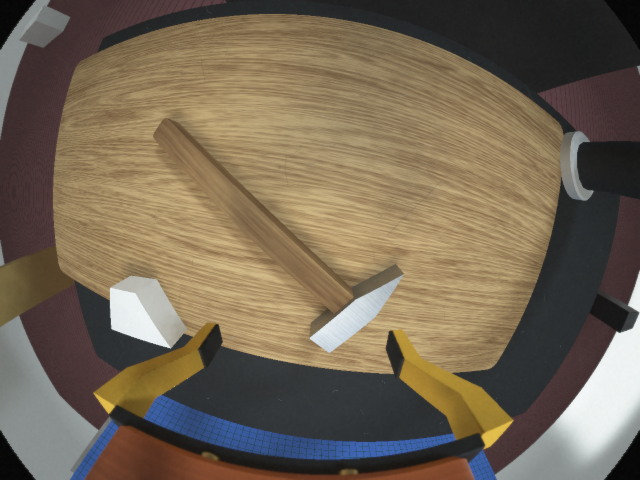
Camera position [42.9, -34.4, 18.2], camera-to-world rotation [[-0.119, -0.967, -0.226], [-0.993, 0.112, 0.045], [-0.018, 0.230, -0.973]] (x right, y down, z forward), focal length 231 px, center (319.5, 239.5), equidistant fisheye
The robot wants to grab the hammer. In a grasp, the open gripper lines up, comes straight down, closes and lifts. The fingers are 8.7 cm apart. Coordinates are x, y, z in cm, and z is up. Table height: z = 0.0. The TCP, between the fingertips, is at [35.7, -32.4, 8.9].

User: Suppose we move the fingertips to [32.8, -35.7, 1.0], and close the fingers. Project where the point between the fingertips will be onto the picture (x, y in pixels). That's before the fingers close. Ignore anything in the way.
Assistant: [352, 307]

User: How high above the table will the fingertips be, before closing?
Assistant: 1.0 cm

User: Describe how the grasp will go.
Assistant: It's held firmly, and lifts cleanly.

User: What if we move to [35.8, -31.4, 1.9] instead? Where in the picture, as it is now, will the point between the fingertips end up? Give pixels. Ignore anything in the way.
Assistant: [296, 285]

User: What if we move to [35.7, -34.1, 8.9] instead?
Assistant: [334, 338]

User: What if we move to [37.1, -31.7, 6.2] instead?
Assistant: [290, 294]

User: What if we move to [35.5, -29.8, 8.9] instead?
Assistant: [253, 345]

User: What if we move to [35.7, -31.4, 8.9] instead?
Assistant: [282, 341]

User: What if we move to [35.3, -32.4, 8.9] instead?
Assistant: [303, 347]

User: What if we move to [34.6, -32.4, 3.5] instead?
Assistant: [310, 307]

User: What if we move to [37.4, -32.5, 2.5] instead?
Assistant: [307, 267]
